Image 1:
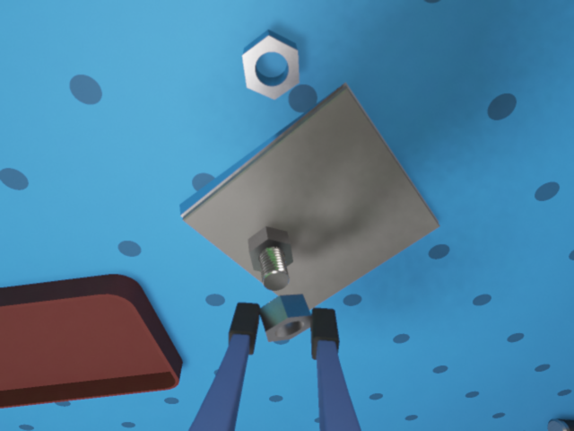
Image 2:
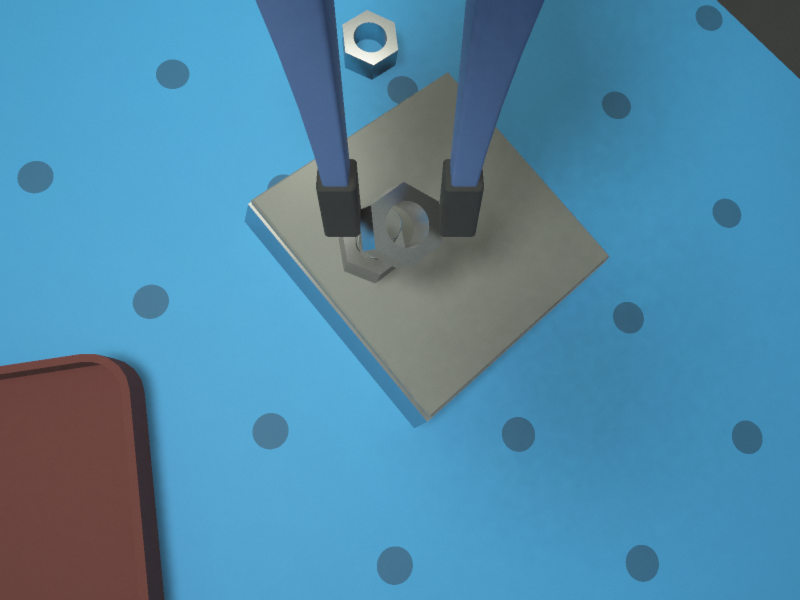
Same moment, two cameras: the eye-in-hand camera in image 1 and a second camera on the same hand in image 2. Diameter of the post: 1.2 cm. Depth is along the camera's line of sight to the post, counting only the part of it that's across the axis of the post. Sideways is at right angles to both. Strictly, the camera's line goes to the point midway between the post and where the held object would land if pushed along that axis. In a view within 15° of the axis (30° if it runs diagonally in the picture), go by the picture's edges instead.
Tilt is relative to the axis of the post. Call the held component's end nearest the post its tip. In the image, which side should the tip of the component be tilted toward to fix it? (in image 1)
Right
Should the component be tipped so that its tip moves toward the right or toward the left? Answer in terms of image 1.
Its tip should move toward the right.
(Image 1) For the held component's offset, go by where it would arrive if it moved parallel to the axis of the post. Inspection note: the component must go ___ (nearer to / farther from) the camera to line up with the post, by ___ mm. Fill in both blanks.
Nearer to, 5.8 mm
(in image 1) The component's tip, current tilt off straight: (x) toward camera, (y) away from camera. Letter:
x
